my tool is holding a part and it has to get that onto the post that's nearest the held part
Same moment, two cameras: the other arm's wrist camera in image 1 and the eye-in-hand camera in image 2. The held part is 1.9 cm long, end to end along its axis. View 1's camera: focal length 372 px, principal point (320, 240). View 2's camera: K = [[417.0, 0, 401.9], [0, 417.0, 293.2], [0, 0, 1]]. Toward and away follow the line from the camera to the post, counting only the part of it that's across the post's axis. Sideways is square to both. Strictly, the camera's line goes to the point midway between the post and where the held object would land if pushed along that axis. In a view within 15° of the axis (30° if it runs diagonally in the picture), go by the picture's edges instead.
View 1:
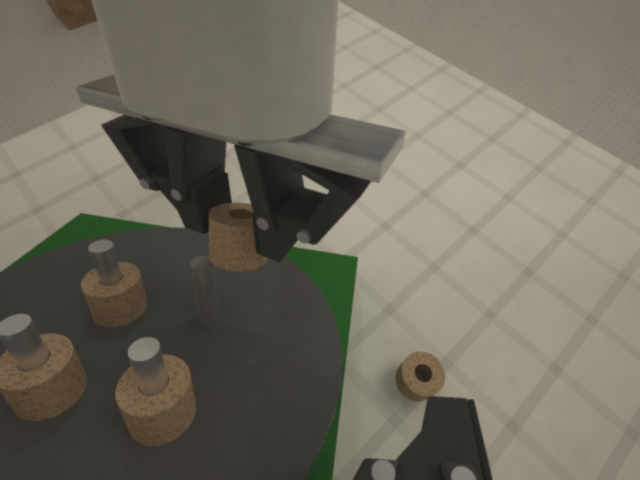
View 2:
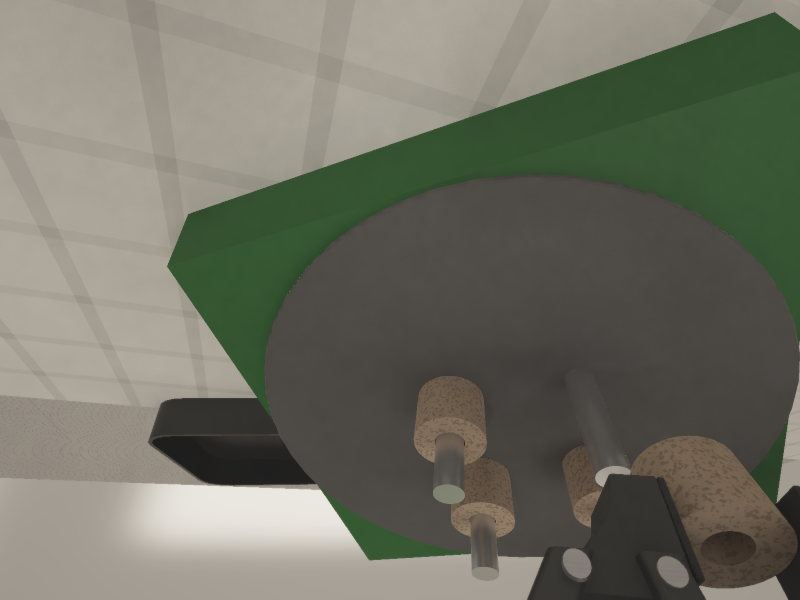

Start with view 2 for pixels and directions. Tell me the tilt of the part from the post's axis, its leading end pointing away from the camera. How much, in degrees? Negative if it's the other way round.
9
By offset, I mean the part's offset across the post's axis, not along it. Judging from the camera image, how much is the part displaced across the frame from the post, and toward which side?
15 mm toward the right
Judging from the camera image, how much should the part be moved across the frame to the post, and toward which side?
15 mm toward the left
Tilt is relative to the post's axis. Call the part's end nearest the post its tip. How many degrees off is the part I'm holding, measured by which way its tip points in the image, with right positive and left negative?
-3°
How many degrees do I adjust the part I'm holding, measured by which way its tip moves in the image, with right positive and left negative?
3°
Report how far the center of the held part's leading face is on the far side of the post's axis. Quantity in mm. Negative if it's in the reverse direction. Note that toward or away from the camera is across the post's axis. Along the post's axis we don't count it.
-1
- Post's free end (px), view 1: (202, 262)
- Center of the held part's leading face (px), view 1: (239, 256)
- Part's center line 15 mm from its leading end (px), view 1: (240, 223)
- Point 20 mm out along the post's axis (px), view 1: (196, 221)
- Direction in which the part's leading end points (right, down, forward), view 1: [-0.13, 0.89, 0.44]
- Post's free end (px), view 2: (614, 477)
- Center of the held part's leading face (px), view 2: (682, 474)
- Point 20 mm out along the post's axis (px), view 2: (643, 559)
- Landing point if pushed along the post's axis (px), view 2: (676, 462)
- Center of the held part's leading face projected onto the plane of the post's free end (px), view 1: (239, 263)
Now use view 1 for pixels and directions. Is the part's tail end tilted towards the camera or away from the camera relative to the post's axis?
Away
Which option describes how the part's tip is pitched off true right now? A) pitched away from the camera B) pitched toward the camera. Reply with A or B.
B
